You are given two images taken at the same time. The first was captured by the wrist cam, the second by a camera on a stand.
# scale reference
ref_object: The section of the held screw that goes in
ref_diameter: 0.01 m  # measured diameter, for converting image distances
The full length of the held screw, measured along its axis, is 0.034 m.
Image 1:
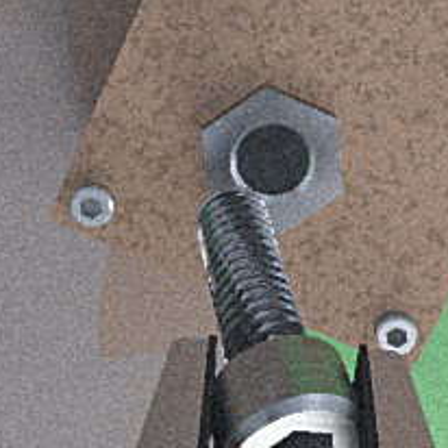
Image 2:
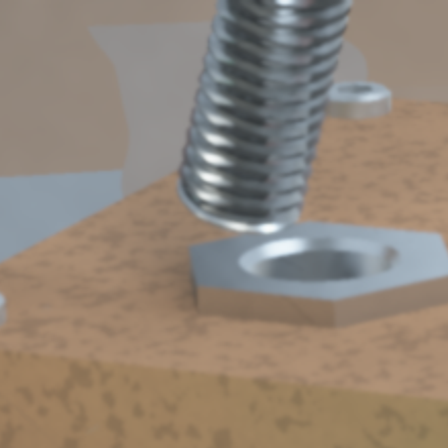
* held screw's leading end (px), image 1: (229, 211)
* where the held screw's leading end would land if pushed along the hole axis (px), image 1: (231, 191)
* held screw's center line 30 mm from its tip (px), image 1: (285, 420)
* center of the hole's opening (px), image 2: (320, 259)
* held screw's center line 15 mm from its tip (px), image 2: (277, 30)
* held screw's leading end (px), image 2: (237, 202)
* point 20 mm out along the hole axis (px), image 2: (312, 3)
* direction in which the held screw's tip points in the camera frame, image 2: [-0.24, 0.77, 0.60]
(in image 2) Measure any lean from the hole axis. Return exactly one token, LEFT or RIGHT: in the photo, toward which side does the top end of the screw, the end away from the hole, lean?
RIGHT
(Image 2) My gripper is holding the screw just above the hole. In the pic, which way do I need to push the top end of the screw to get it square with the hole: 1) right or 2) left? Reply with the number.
2
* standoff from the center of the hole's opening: 6 mm
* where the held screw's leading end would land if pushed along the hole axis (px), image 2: (240, 277)
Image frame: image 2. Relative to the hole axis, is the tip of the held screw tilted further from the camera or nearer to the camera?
further
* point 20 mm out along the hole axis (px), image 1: (273, 234)
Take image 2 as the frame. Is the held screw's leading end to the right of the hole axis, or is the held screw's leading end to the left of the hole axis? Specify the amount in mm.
left, 6 mm
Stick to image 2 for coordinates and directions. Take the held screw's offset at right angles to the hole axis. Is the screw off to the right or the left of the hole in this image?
The left
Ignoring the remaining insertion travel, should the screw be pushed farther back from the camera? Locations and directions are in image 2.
Yes.
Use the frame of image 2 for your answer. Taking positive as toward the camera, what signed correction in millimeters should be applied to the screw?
-4 mm
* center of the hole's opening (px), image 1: (272, 162)
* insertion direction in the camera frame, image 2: [0.01, 0.93, 0.38]
